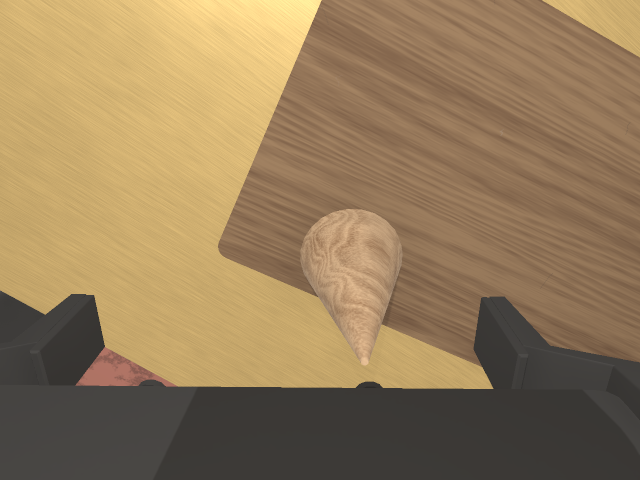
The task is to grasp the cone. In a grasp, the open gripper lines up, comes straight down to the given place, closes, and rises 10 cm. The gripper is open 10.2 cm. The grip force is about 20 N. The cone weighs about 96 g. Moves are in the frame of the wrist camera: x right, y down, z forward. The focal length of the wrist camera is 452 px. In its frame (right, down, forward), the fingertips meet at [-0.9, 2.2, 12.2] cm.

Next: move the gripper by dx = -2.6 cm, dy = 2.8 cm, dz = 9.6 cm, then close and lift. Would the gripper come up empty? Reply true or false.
true

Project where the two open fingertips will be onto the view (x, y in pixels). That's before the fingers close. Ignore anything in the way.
[142, 342] and [353, 343]

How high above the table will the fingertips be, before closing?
10.3 cm
